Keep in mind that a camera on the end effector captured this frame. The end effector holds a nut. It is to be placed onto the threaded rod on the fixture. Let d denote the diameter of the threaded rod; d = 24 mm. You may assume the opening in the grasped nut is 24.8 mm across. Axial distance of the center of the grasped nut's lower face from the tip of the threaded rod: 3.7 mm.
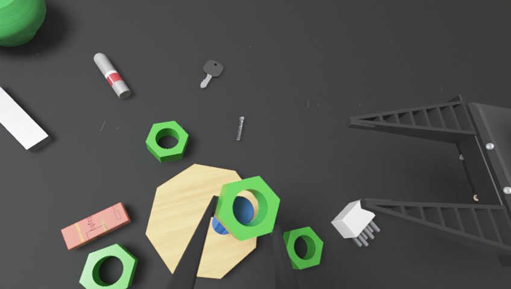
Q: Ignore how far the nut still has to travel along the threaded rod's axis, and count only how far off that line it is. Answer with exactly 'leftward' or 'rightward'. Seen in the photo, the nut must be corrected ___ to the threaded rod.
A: leftward

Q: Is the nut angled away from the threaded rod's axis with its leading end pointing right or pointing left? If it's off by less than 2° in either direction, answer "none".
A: left

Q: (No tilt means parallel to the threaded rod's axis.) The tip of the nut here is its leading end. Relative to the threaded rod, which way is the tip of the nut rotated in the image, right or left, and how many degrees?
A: Left, 4 degrees

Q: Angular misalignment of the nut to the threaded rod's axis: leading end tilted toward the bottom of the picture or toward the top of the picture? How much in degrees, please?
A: up, 10°

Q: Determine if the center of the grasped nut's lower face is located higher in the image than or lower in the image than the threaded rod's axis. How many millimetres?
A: higher, 2.4 mm

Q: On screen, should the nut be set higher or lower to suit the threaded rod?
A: lower
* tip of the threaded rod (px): (239,210)
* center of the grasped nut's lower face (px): (242,207)
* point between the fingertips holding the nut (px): (244,206)
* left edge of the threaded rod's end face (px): (224,210)
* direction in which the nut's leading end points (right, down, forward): [-0.31, 0.20, 0.93]
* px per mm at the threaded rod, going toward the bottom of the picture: 1.4
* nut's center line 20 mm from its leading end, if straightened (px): (248,202)
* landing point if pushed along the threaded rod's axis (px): (241,207)
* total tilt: 10°
